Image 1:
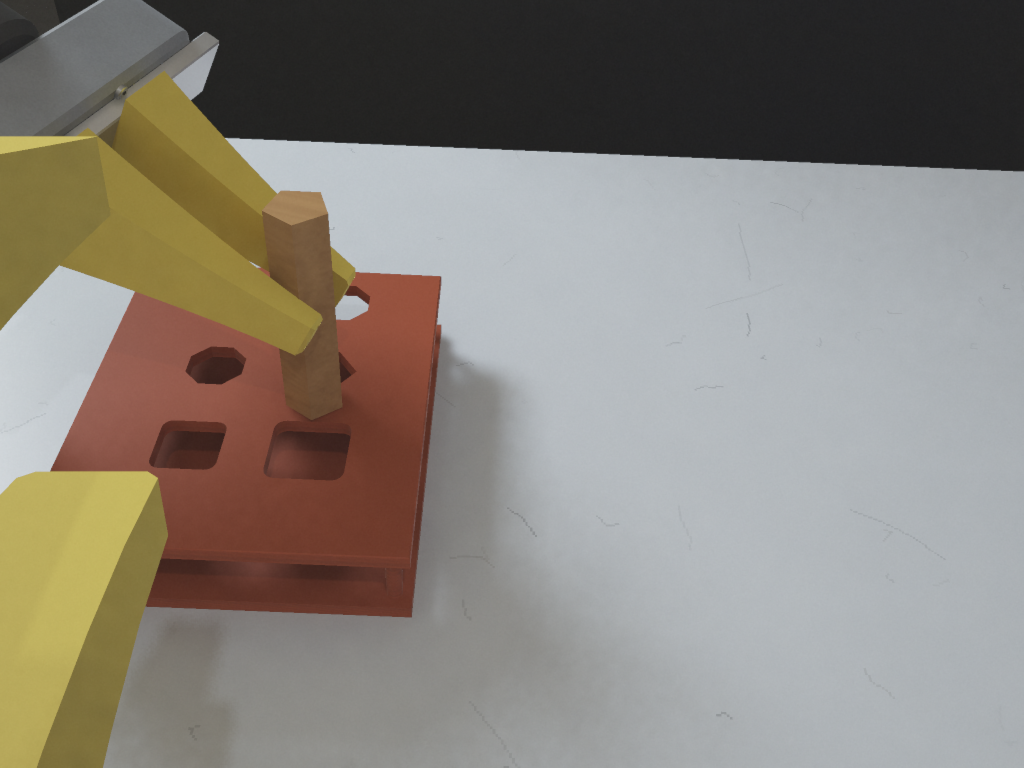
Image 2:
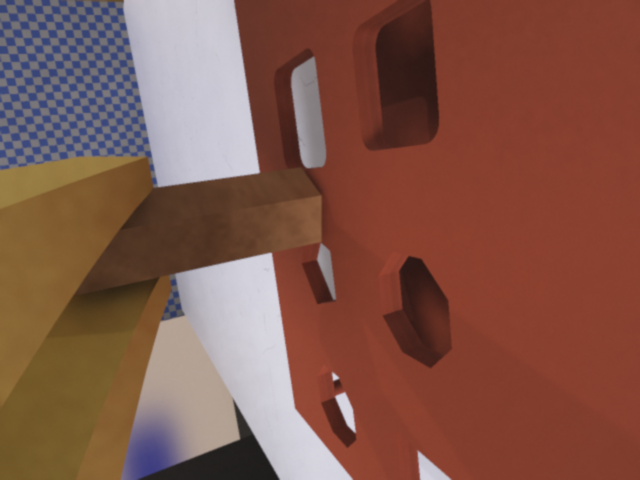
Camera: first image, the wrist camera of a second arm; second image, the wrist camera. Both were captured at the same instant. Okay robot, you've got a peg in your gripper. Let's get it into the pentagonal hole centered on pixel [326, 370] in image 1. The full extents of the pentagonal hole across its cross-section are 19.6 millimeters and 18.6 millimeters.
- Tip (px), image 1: (315, 399)
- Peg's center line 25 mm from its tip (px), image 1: (309, 341)
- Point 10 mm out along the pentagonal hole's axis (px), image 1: (324, 347)
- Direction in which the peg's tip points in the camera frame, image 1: [-0.06, 0.74, 0.67]
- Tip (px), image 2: (306, 207)
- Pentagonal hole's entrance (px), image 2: (317, 270)
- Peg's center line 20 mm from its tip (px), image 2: (223, 222)
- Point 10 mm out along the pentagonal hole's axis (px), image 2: (280, 279)
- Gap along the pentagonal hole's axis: 1.2 mm
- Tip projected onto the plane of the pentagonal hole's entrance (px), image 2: (311, 206)
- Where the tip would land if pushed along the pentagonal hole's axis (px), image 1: (315, 402)
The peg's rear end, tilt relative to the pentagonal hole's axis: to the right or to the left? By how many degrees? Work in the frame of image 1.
1 degree right
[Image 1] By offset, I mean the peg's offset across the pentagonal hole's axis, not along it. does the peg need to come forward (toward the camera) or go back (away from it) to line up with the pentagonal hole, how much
back, 15.3 mm
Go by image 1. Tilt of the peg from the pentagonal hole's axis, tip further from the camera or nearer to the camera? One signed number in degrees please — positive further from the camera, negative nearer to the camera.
0
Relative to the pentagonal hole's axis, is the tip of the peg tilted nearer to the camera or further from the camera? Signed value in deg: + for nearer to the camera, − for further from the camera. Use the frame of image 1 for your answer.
0
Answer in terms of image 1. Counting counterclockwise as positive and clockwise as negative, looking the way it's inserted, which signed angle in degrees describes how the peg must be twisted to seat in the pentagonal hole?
17°
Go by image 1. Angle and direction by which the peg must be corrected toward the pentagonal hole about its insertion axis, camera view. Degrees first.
17° counterclockwise
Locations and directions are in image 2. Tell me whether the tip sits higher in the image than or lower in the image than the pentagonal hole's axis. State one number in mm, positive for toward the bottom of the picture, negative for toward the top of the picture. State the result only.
-15.4
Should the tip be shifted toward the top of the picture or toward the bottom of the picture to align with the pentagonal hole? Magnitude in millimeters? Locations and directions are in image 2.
15.4 mm down
